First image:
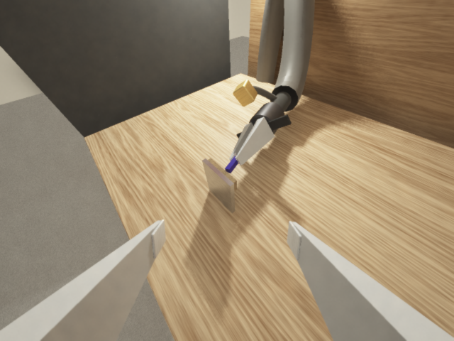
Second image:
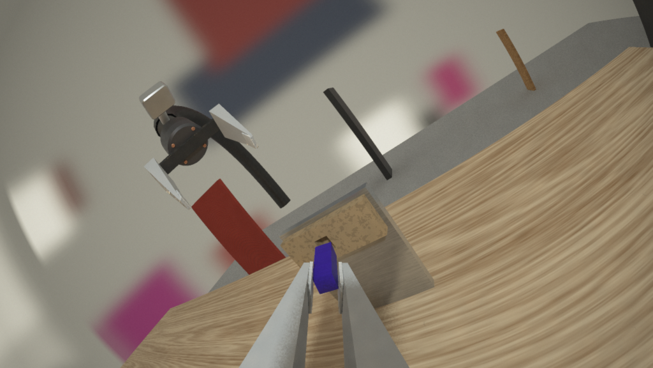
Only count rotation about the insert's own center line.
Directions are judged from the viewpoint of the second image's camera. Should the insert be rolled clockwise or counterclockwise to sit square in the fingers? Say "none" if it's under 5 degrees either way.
Clockwise
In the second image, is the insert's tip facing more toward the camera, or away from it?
Away
